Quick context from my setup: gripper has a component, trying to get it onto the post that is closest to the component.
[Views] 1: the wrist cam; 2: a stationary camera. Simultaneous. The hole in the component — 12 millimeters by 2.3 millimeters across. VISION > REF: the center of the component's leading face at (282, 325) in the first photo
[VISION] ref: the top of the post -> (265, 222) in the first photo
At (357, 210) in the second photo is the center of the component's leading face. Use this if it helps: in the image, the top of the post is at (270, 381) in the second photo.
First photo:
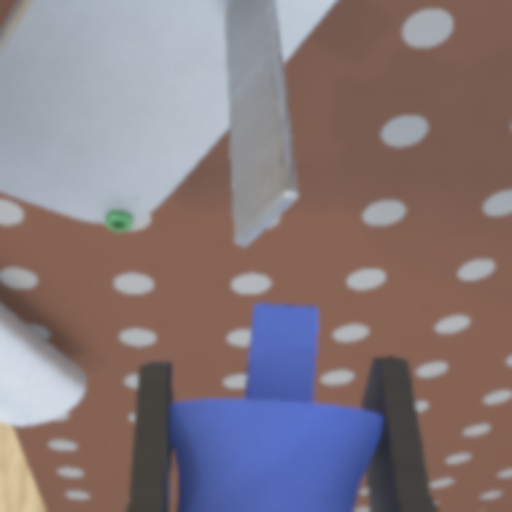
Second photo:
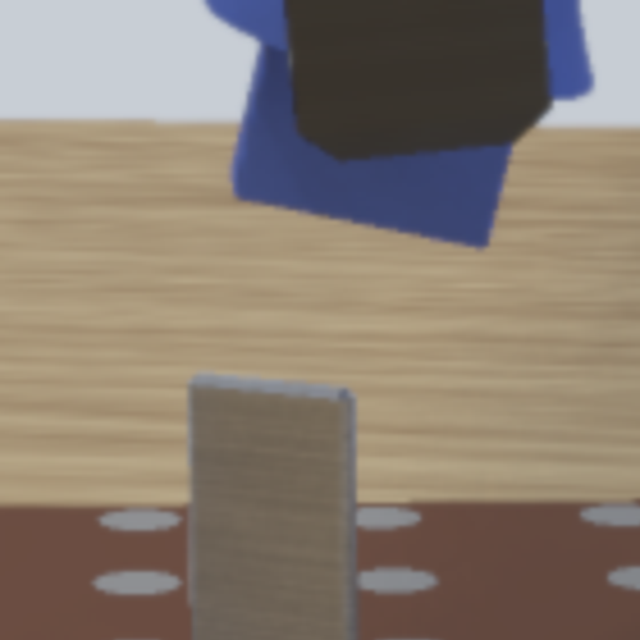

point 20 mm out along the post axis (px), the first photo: (276, 376)
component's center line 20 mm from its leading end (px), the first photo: (266, 497)
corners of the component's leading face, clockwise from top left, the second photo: (229, 170), (478, 221), (488, 251), (231, 199)
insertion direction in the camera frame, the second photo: [0.03, 0.99, 0.14]
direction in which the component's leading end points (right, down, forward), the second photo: [-0.19, 0.94, 0.26]
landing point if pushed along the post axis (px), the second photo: (358, 375)
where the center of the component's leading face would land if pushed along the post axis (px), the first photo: (276, 249)
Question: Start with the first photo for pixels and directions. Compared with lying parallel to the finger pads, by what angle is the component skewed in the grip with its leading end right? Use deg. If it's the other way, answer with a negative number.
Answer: 6
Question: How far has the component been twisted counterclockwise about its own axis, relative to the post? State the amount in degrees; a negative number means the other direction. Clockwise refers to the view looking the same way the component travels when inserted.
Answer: 30
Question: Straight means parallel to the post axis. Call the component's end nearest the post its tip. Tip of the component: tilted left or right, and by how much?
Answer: Right by 8°
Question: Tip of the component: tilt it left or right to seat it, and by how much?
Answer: Left by 8°
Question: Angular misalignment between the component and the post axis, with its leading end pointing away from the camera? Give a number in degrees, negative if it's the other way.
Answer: -12
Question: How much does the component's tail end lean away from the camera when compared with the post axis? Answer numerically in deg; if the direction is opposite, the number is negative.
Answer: 12
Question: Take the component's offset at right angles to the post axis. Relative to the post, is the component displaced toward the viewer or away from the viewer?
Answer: Away from the viewer
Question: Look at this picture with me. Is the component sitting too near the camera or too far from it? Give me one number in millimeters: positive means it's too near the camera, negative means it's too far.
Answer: -5.8 mm
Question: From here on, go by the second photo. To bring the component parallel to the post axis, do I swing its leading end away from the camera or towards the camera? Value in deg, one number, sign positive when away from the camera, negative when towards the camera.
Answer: -6
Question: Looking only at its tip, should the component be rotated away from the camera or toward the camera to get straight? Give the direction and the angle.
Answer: Toward the camera, 6°
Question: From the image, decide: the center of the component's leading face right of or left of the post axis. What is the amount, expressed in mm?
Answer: right, 5.6 mm
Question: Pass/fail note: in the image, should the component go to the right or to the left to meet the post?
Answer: To the left
